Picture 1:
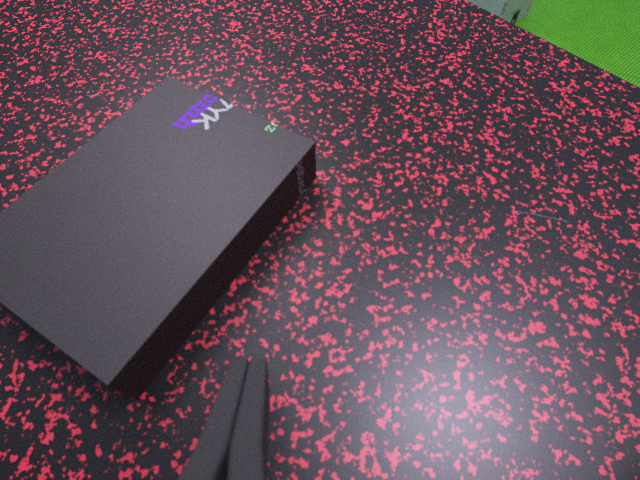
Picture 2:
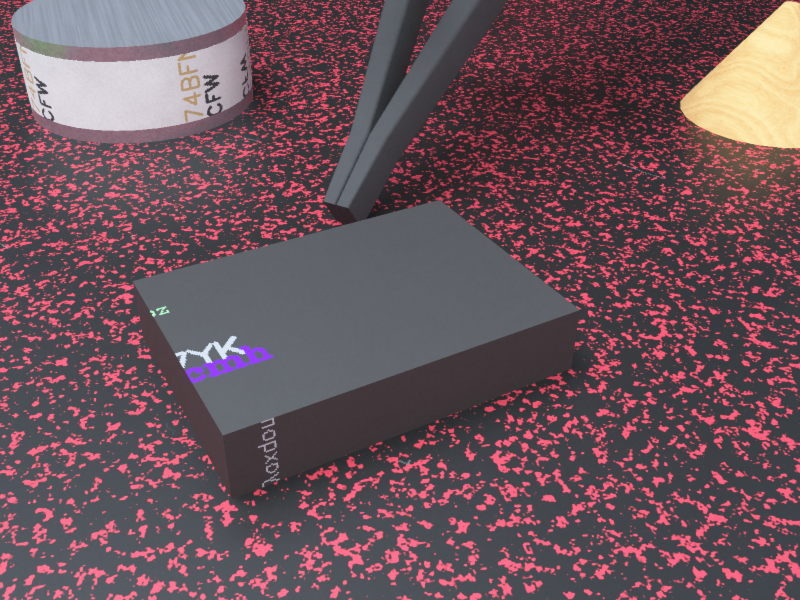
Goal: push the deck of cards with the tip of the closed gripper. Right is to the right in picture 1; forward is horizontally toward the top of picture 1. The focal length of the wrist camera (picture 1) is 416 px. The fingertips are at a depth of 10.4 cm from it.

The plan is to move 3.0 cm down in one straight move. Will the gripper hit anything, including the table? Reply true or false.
true

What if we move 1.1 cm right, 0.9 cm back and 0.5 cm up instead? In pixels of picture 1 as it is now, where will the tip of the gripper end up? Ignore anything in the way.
(293, 416)

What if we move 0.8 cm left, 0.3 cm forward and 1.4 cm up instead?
(207, 353)
